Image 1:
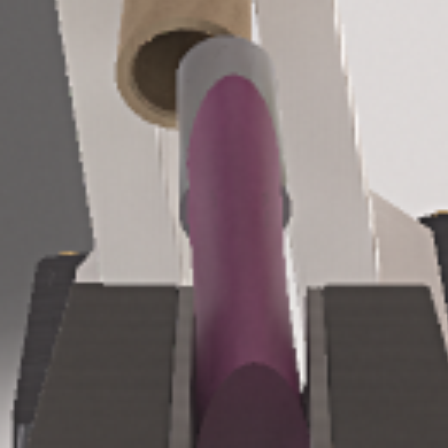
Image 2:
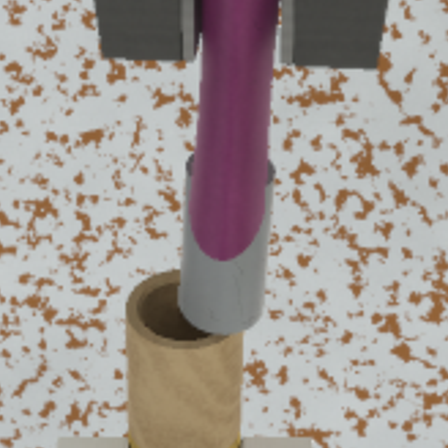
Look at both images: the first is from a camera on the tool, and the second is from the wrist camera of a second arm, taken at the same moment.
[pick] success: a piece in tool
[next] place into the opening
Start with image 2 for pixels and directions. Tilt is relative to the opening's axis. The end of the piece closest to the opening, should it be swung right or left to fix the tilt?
It should be swung right.

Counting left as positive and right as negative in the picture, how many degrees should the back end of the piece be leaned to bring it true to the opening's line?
2°

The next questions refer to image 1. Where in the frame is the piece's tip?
(226, 74)

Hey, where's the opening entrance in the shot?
(184, 74)

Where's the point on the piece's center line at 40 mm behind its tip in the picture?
(250, 443)

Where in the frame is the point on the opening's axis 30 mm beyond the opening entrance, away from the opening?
(174, 328)

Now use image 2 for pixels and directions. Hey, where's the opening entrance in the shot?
(184, 307)

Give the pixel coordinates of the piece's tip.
(221, 306)

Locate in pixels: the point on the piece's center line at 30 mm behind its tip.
(237, 65)

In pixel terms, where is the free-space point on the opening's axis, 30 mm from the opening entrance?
(185, 66)

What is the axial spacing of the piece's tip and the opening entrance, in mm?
0.3 mm

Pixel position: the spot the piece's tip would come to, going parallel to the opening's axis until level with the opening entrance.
(221, 308)

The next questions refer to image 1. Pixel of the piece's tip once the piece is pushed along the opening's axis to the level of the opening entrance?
(226, 72)

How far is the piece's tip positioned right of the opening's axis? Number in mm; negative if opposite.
4.1

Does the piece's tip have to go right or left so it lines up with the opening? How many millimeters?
left, 4.1 mm
